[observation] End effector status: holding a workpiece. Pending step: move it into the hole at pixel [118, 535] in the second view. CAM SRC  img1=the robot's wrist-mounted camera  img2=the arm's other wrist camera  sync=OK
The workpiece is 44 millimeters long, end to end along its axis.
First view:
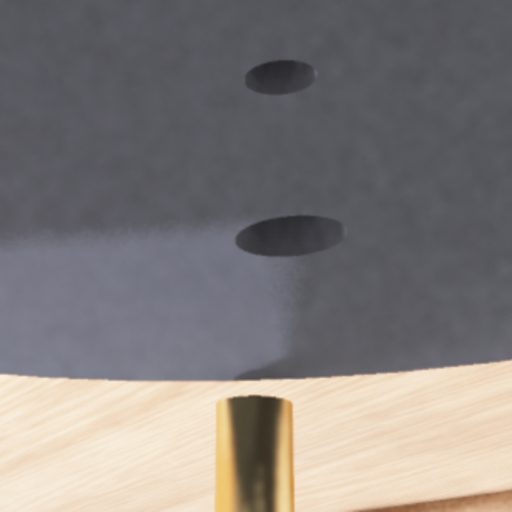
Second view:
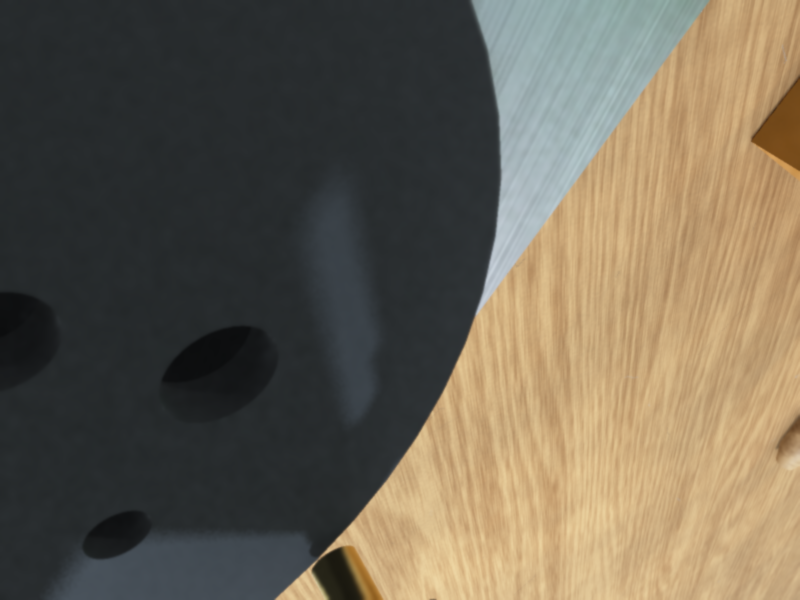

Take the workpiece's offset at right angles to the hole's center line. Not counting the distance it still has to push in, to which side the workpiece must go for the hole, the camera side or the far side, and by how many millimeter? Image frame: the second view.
To the camera side, 27.6 mm.
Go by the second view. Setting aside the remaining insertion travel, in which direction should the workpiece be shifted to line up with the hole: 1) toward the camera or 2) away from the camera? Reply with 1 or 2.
1
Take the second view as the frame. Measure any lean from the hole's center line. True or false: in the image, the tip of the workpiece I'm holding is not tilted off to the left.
True
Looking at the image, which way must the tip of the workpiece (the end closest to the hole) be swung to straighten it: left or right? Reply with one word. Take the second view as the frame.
left
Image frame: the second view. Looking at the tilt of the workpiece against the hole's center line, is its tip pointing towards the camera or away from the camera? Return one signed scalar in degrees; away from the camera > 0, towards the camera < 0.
-2
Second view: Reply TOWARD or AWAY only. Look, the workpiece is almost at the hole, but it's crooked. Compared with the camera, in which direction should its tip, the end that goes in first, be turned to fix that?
AWAY
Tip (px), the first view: (254, 404)
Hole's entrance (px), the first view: (291, 236)
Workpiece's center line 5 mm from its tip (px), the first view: (254, 465)
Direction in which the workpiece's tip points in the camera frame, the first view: [0.00, -0.87, 0.49]
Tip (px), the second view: (333, 561)
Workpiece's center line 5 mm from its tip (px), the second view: (350, 593)
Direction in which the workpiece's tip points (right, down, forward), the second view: [-0.49, -0.65, 0.58]
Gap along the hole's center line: 2.2 mm
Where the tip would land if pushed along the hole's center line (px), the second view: (325, 548)
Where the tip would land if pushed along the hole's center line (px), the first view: (252, 379)
